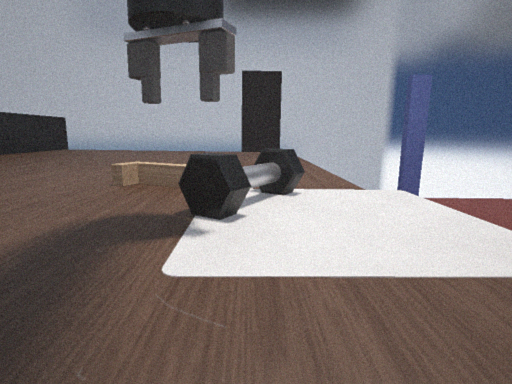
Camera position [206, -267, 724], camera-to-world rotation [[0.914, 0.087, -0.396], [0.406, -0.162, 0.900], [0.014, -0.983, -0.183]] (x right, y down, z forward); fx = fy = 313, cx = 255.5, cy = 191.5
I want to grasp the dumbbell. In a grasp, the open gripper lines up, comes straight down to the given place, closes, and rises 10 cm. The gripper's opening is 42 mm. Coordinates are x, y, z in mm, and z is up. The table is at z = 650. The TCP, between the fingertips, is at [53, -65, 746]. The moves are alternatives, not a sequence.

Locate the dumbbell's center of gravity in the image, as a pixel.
[251, 176]

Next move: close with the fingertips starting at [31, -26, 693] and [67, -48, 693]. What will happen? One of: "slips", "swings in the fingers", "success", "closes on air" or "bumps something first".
slips

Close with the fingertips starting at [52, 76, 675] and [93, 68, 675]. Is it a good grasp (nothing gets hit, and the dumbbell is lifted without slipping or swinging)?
No.

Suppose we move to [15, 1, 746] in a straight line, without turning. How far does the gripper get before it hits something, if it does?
All the way

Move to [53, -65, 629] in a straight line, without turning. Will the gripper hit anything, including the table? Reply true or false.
true

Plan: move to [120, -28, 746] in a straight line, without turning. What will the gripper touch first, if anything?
Nothing
